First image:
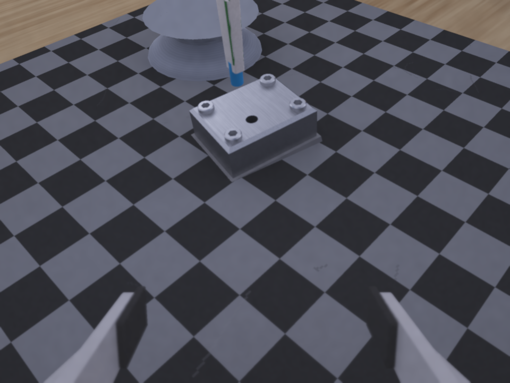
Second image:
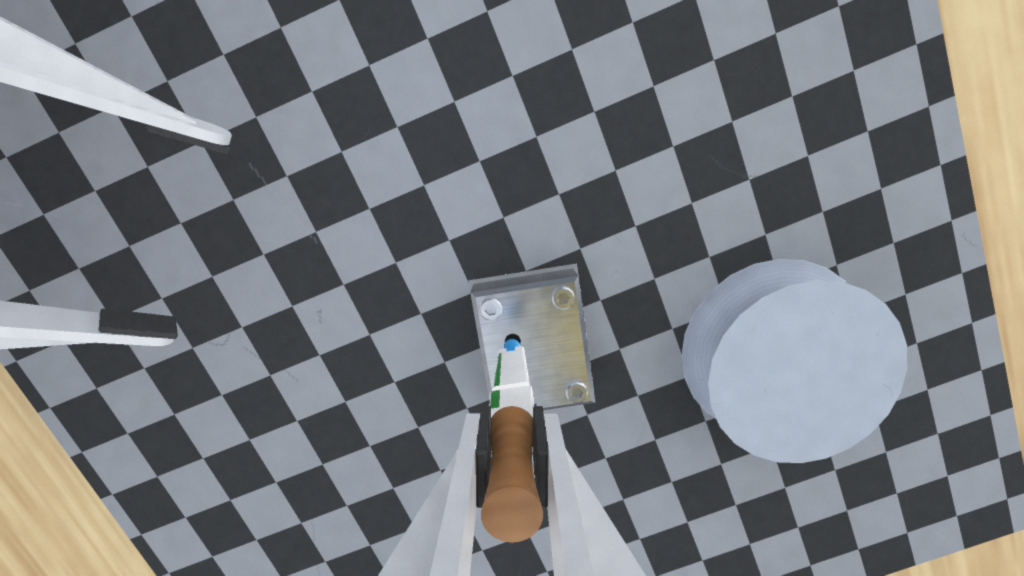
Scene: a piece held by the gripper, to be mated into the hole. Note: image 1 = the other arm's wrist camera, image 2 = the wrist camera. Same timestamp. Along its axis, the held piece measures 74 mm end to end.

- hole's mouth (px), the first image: [251, 119]
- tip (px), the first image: [237, 83]
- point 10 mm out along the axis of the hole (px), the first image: [249, 98]
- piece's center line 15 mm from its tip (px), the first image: [232, 45]
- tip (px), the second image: [511, 347]
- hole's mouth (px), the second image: [512, 341]
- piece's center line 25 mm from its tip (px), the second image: [511, 382]
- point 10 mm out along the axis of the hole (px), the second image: [512, 351]
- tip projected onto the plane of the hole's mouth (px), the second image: [511, 328]
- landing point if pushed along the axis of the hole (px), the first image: [242, 122]
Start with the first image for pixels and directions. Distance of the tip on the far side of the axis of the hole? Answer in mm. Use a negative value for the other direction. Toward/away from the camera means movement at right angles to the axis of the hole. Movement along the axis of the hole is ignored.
-1.6
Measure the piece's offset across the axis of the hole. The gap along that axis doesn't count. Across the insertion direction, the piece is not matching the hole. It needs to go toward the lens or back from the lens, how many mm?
Back from the lens, 1.6 mm.
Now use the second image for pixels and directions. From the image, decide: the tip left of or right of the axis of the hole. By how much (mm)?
0.2 mm left
